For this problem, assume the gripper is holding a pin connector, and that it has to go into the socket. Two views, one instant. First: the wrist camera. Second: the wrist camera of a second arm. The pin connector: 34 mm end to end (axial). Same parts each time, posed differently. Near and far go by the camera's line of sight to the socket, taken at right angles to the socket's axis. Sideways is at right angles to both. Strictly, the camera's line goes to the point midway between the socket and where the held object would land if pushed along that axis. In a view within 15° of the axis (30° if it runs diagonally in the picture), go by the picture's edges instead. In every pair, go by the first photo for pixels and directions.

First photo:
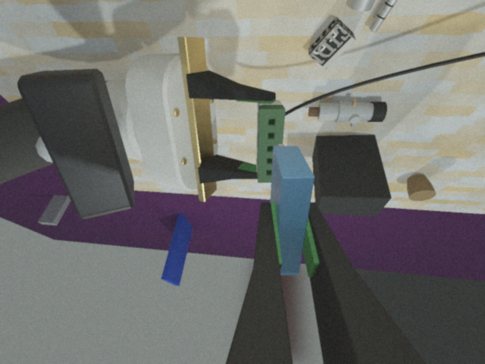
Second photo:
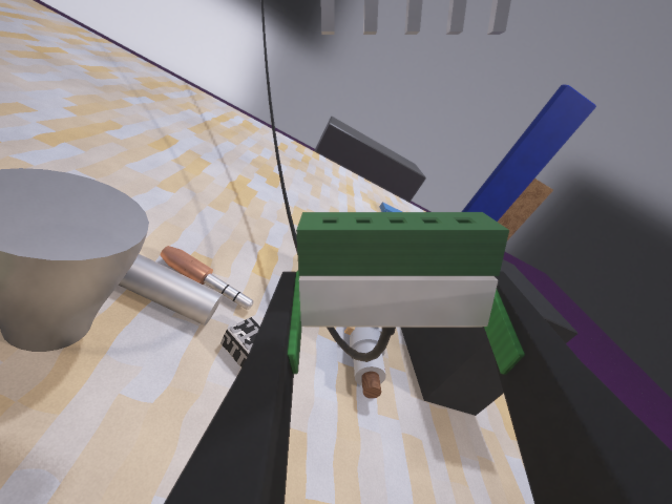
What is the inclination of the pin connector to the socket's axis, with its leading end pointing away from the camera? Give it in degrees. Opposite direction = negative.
0
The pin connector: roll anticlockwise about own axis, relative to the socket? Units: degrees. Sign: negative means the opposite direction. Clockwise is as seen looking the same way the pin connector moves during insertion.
0
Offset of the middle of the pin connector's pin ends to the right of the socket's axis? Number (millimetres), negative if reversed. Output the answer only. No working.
0.0
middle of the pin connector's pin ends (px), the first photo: [278, 180]
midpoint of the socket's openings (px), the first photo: [270, 149]
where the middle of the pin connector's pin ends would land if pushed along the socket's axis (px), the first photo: [270, 149]

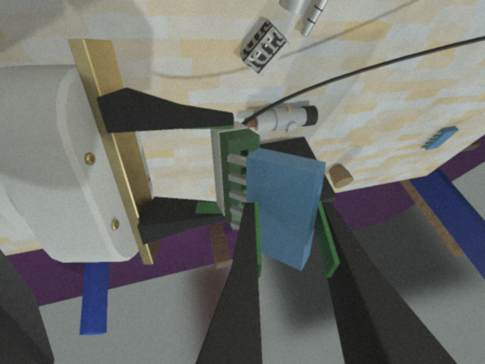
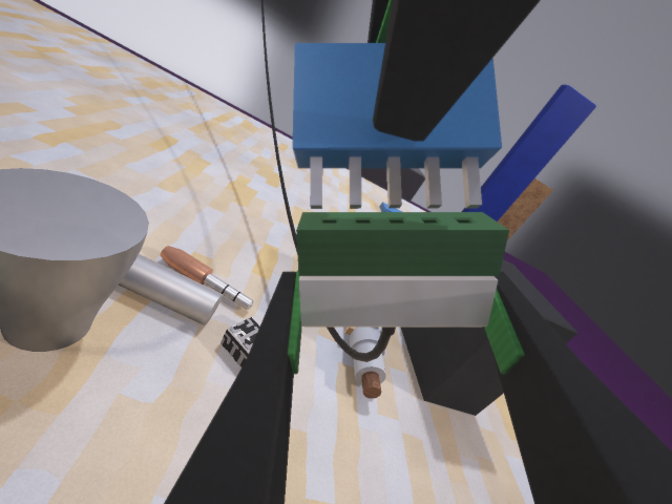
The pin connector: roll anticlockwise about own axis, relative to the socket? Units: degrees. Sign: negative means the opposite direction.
0
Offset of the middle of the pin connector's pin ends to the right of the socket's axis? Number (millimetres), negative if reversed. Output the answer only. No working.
-6.4
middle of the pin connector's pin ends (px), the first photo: [231, 193]
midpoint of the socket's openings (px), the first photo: [245, 187]
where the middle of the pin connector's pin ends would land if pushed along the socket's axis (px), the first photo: [226, 186]
